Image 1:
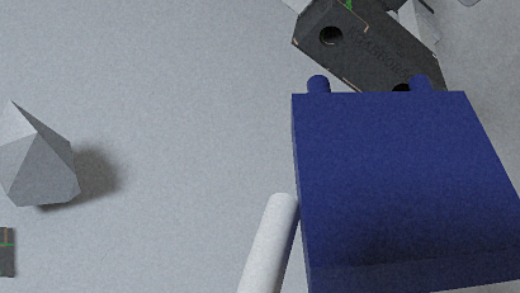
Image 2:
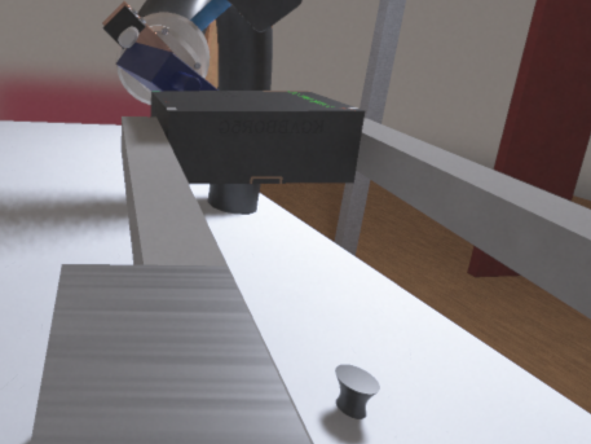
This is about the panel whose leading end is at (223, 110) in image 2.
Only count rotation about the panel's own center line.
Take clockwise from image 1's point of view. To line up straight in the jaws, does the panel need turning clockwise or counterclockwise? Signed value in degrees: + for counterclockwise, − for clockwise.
10

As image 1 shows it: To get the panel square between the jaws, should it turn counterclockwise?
Yes

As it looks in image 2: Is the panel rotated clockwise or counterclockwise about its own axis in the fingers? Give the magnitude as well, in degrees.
Counterclockwise, 10°

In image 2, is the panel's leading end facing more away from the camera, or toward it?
Toward

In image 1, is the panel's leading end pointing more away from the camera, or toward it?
Away

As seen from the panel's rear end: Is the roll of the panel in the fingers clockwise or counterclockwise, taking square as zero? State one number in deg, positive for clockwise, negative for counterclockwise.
10
